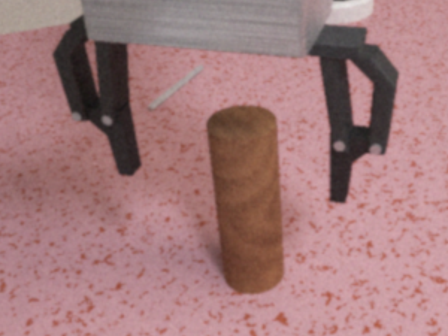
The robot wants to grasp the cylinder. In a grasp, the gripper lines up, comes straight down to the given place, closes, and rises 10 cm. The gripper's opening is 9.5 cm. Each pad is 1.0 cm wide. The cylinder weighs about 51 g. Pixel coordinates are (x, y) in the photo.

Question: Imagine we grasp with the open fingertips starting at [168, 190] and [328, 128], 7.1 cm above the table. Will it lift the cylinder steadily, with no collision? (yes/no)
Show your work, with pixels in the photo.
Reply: Way in: clear.
The fingers overlap it by 2.6 cm from their tips.
Width at the pads: 3.5 cm
Once gripped, the pads press on it about 5° from head-on.
Weight: about 51 g
Center of mass: [248, 202], 0.5 cm horizontally from the middle of where it's gripped
The pads can hold that.
Answer: yes
